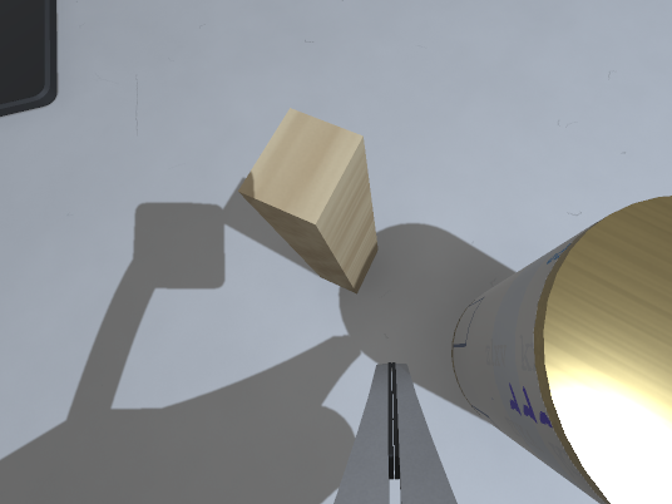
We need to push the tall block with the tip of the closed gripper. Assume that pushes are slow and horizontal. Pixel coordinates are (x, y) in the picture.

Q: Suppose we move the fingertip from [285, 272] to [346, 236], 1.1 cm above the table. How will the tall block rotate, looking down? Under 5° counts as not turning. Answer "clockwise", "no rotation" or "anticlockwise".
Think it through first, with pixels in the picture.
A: In the picture, it goes mostly right.
The center of mass is at [334, 231]. Projected to the push's height, it's at [347, 258].
The push's line passes above the center of mass.
Pushing right, above the center of mass, turns it clockwise.
Answer: clockwise
